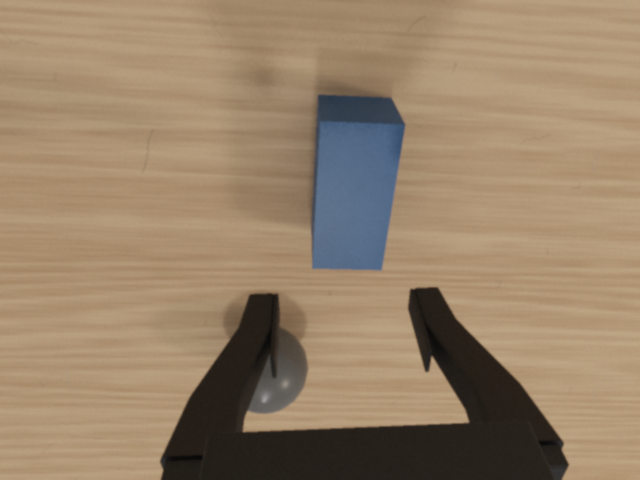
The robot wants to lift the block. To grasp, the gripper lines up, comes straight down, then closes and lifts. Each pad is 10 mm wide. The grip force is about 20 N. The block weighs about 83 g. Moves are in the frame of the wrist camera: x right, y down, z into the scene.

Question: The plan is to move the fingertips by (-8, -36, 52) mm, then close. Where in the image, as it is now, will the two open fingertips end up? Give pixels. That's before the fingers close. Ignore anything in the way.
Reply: (272, 210) and (370, 206)

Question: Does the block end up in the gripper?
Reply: No.

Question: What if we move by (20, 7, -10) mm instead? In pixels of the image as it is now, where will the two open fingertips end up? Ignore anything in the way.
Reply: (335, 327) and (472, 322)

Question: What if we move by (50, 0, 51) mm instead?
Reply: (396, 288) and (495, 284)
